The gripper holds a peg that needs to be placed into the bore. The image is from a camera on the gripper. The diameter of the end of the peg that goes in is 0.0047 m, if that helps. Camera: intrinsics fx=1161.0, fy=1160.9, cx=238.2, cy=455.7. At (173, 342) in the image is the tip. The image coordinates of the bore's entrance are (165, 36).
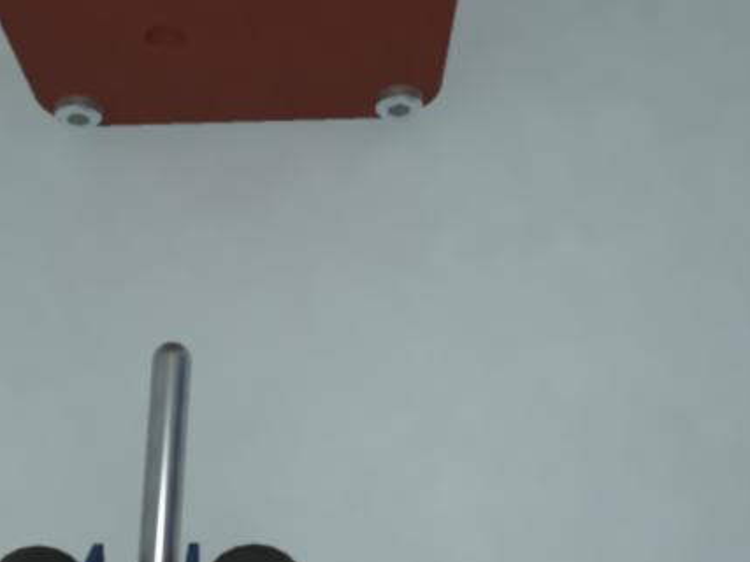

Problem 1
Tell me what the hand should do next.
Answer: Swing the peg's back end 3° right, pivoting on its tip. Shift the peg 1.8 mm left. Then slide it straight in.
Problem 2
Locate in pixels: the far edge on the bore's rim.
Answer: (165, 47)
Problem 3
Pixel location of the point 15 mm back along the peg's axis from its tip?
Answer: (164, 468)
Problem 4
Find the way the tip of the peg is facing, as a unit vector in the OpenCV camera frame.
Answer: [0.05, -0.98, 0.20]
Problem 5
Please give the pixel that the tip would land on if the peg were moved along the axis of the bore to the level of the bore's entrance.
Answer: (179, 36)
